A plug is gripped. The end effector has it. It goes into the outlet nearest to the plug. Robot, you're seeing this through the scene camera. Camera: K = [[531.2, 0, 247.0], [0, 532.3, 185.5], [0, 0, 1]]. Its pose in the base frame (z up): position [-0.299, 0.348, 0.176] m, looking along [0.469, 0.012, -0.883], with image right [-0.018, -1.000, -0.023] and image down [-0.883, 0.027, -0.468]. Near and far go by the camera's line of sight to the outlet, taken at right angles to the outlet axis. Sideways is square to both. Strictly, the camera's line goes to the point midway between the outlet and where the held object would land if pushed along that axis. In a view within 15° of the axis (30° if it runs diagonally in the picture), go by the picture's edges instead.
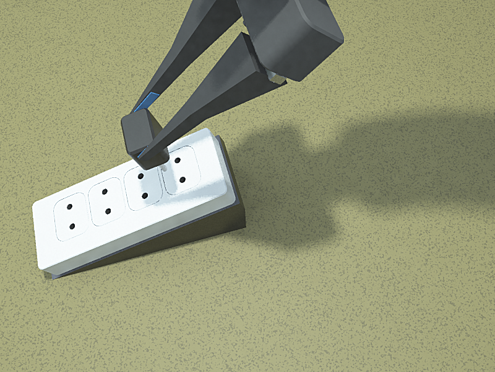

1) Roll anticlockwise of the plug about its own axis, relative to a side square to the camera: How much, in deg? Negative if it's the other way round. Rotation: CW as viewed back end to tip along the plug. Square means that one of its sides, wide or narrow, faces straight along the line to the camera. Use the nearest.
-23.2
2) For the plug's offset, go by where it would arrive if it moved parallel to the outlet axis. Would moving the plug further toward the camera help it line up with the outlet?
Yes
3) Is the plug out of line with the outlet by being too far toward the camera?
No
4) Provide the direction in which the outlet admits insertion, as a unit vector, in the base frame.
[0.07, -0.28, -0.96]
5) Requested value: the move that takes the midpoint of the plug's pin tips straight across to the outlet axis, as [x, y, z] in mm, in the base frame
[0.8, -3.7, 1.1]
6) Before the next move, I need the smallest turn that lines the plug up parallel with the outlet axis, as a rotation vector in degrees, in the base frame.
[-3, -1, 0]
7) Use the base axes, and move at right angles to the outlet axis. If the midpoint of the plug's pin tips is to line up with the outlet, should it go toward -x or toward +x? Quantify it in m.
0.001 m +x
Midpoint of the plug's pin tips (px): (162, 159)
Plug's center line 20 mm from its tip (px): (152, 147)
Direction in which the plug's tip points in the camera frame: [0.25, 0.40, 0.88]
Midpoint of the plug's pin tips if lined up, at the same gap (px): (167, 157)
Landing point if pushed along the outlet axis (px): (175, 171)
